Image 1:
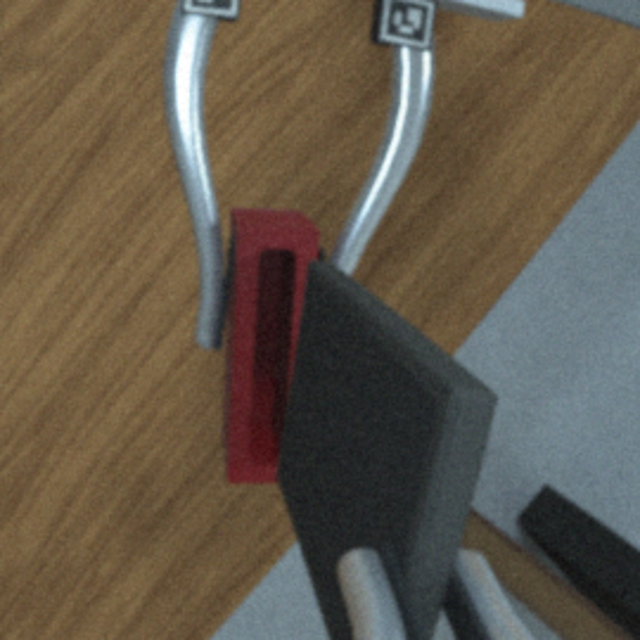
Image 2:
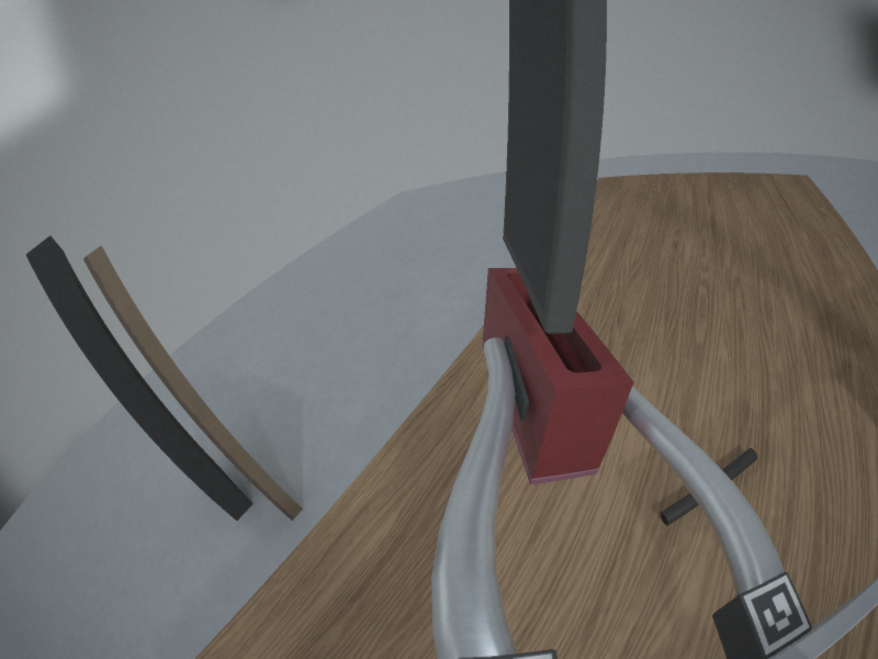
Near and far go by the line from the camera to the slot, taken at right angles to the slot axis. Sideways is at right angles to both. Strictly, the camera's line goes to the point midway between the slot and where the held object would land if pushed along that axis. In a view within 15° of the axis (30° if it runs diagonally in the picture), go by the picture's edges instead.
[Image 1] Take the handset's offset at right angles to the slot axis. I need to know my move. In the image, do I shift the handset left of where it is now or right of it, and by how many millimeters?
Left of it, 8 mm
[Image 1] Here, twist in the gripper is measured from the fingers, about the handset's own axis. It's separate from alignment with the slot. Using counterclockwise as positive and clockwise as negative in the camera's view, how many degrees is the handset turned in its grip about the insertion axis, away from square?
-4.7°
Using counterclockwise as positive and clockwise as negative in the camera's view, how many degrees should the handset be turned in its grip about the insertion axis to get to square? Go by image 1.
+4.7°
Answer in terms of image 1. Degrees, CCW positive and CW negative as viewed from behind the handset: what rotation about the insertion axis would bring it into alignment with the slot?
4.7°
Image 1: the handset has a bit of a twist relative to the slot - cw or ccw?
cw
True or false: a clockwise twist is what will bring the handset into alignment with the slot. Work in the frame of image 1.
False
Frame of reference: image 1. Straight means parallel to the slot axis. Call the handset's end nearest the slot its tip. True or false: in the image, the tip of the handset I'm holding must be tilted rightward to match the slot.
True
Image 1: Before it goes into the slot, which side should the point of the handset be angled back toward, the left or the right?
It should be angled back toward the right.
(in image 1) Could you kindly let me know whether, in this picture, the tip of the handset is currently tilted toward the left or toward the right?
The tip is tilted toward the left.
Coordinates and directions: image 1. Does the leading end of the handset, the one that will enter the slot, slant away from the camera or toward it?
away
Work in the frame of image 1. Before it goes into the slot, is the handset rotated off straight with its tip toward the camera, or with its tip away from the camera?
It's rotated with its tip away from the camera.
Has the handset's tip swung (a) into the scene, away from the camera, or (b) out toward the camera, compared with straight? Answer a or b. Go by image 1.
a
